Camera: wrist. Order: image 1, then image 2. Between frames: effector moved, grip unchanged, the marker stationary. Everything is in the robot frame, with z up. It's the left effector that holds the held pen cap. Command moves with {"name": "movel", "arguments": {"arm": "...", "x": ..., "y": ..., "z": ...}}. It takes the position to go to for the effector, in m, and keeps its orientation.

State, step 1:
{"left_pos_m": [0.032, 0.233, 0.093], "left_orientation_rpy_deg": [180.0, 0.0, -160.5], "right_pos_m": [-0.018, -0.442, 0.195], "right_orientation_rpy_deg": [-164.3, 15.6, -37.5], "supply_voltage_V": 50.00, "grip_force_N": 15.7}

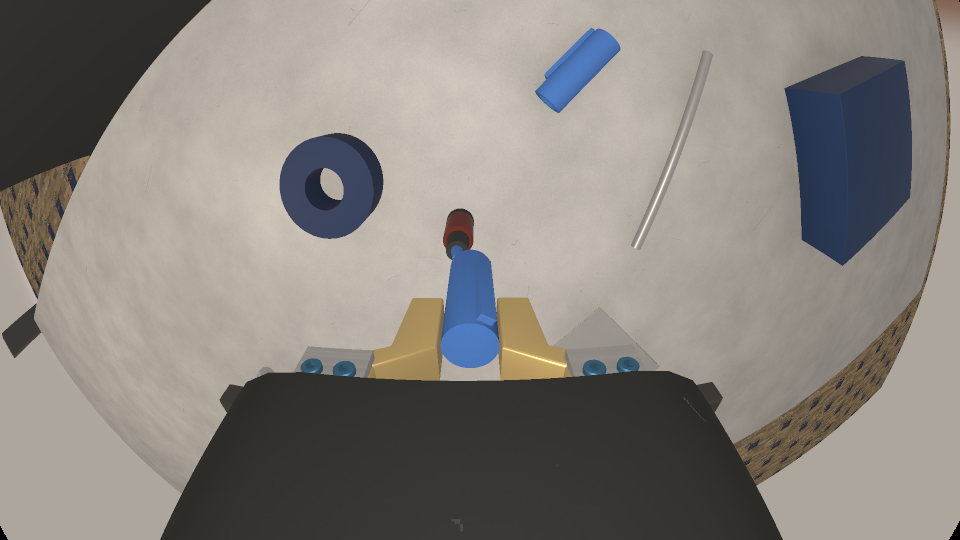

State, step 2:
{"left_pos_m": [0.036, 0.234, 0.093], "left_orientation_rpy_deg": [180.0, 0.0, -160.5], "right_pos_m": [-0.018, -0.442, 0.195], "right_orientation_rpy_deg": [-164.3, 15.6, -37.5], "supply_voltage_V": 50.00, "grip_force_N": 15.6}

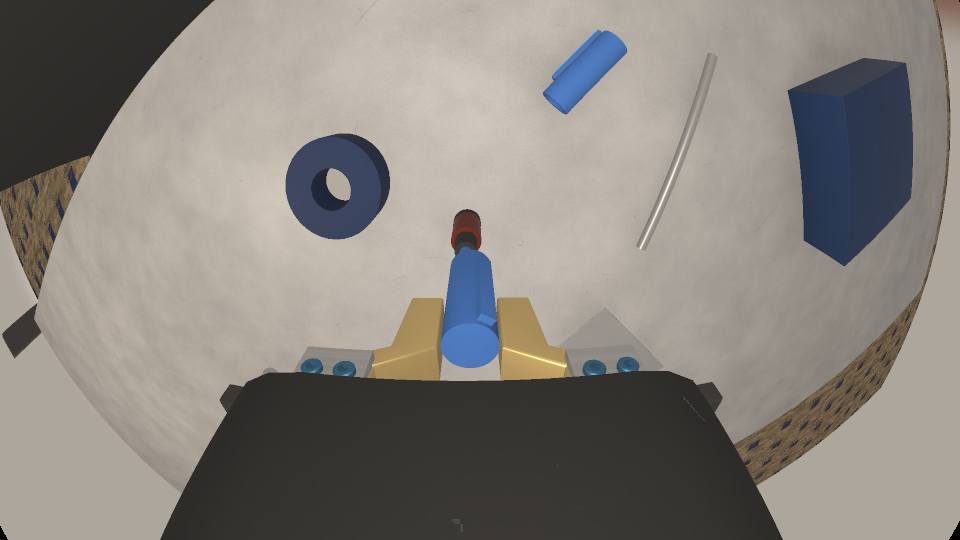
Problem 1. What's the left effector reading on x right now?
0.036 m

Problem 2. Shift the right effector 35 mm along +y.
{"name": "movel", "arguments": {"arm": "right", "x": -0.018, "y": -0.407, "z": 0.195}}
